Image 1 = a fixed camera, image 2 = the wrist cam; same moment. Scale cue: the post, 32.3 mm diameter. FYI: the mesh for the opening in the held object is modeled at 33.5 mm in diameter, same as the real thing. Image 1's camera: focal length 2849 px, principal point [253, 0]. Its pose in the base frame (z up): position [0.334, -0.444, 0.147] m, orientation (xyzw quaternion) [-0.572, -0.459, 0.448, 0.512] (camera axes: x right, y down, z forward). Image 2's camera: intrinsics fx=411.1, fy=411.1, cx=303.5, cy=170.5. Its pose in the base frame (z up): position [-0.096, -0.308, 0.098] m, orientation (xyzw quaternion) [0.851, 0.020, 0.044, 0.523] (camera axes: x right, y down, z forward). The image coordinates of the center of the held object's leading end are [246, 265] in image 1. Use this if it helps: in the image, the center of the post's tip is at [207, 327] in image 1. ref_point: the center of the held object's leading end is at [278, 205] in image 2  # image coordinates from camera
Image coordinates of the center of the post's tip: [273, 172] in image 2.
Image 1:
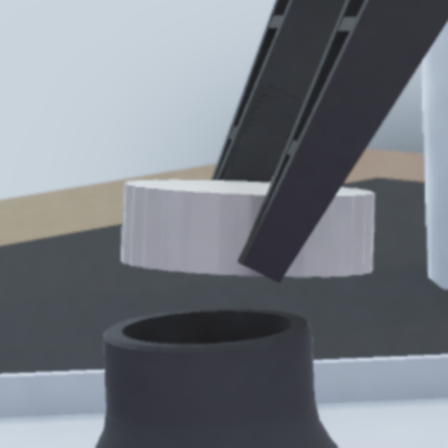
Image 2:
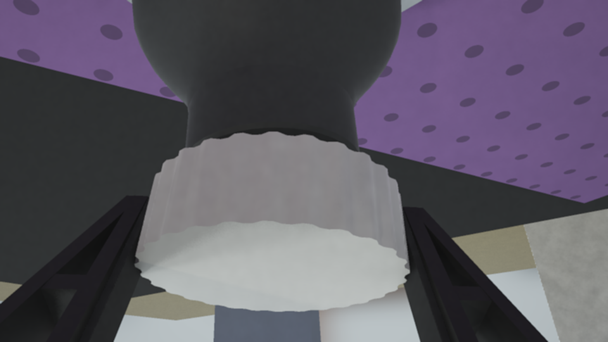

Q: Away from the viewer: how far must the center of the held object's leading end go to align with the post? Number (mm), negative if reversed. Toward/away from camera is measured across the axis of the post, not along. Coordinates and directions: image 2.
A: 6.4

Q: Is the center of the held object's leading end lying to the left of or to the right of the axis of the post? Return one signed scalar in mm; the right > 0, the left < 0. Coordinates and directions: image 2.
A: 0.6

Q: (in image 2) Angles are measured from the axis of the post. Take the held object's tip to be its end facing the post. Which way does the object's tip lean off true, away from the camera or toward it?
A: Away

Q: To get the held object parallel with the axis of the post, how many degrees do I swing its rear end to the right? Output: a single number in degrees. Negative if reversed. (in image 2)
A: 4
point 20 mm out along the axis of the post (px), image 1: [201, 198]
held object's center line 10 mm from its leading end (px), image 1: [249, 200]
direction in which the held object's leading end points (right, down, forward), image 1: [-0.04, 1.00, -0.02]
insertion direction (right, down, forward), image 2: [-0.05, -0.89, 0.45]
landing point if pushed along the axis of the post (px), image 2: [276, 156]
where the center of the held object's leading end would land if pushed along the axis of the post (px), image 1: [249, 324]

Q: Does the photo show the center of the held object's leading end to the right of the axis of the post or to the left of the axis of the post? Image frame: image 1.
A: right

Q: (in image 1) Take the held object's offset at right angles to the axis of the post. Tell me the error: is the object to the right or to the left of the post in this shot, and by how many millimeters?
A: To the right, 6.4 millimeters
